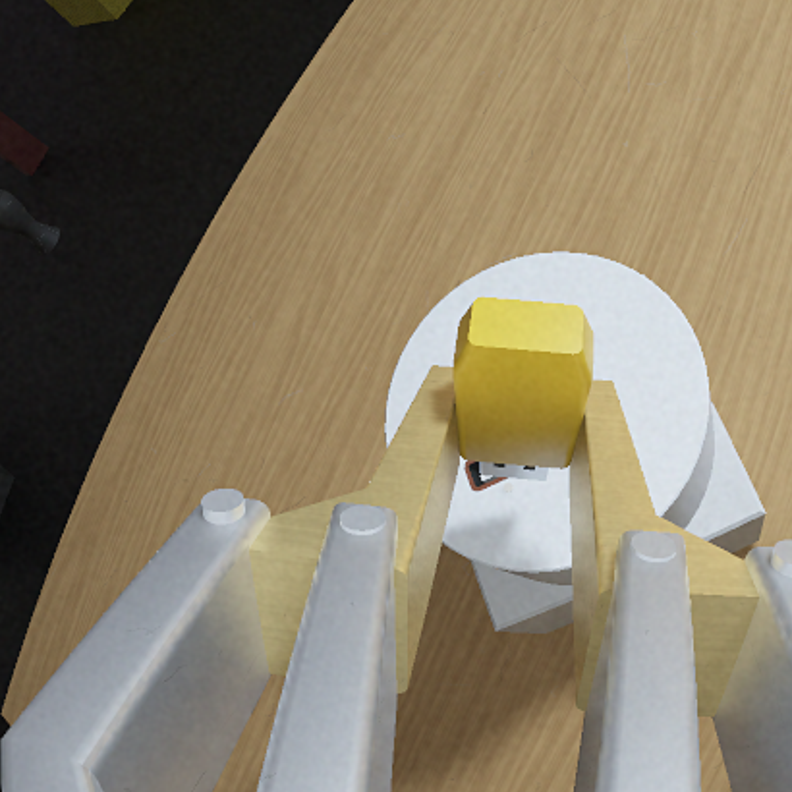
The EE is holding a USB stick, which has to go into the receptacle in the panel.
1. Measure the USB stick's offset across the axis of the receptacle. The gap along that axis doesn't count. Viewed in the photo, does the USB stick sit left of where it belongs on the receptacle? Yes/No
No

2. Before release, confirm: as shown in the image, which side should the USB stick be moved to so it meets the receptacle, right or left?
Left

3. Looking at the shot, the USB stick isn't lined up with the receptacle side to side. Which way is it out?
Right

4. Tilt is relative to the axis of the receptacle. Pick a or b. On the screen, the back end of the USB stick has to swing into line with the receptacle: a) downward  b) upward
a

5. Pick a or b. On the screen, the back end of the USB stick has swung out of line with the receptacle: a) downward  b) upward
b

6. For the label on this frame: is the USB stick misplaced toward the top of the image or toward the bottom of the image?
Bottom

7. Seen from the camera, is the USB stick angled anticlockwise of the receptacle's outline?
No

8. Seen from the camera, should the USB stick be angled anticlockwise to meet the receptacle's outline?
Yes

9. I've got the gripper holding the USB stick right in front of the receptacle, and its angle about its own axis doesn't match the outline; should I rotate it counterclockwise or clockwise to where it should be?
Rotate it 24° counterclockwise.

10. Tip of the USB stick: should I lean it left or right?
Right.
